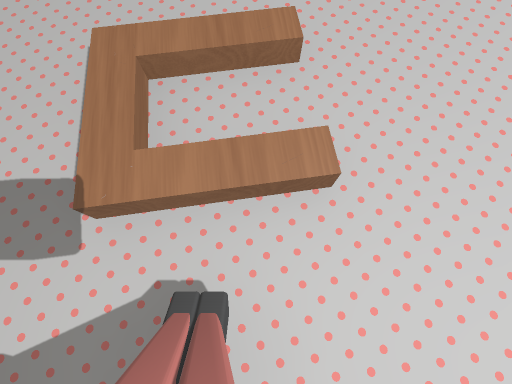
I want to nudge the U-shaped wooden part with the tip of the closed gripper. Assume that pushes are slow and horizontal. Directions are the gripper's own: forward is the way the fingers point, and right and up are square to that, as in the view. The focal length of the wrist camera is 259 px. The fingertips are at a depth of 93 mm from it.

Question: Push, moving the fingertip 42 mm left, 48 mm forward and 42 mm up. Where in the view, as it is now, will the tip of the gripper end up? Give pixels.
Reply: (118, 146)

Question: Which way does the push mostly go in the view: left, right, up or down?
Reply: up

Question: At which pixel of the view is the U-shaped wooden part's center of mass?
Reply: (187, 104)

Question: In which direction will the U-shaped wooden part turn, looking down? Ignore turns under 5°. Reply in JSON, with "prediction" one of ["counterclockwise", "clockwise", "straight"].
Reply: {"prediction": "clockwise"}

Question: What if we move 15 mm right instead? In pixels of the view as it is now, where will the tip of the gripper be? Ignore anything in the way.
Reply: (244, 302)
